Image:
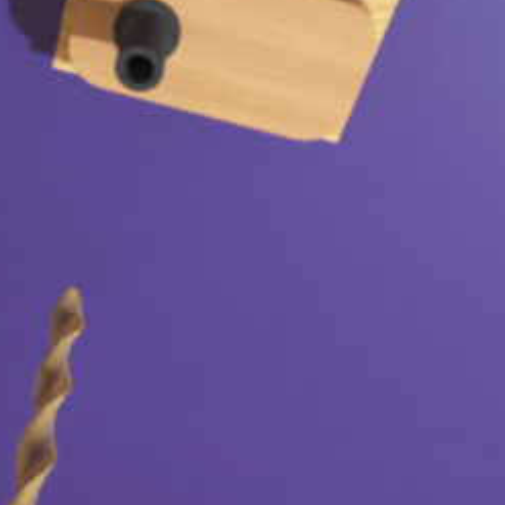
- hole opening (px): (139, 69)
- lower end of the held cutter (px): (73, 299)
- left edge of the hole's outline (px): (123, 66)
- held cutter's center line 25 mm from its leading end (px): (29, 483)
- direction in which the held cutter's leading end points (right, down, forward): [0.06, -0.55, 0.83]

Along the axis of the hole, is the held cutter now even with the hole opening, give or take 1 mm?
no
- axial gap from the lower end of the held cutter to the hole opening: 62.8 mm
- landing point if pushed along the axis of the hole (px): (129, 56)
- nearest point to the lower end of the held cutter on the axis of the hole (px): (87, 315)
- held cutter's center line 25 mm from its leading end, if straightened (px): (29, 486)

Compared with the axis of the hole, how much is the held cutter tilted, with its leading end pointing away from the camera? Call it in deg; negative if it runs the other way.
1

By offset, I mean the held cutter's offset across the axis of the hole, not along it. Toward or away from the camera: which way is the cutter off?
Toward the camera

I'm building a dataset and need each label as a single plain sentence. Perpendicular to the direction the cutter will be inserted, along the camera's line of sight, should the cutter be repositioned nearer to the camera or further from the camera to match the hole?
It should be repositioned further from the camera.

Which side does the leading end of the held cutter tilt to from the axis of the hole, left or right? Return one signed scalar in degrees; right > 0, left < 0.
0
